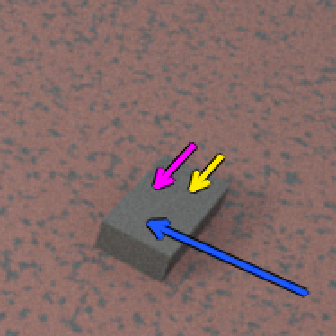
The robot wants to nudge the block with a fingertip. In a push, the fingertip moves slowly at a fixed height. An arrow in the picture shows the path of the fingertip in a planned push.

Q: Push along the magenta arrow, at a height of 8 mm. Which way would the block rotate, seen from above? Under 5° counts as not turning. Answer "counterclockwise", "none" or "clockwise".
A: counterclockwise
